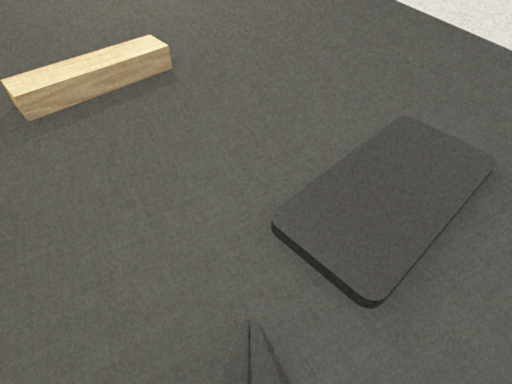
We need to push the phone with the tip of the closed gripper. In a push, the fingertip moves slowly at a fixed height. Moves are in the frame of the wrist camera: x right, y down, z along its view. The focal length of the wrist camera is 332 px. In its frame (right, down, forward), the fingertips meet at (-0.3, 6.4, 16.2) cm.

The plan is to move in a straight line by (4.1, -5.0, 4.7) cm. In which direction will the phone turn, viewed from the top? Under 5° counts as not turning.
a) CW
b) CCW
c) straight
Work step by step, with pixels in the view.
The push goes from (249, 323) to (315, 214).
In the view, it goes mostly up.
The center of mass is at (391, 190).
The push's line passes left of the center of mass.
Pushing up, left of the center of mass, turns it clockwise.
Answer: a
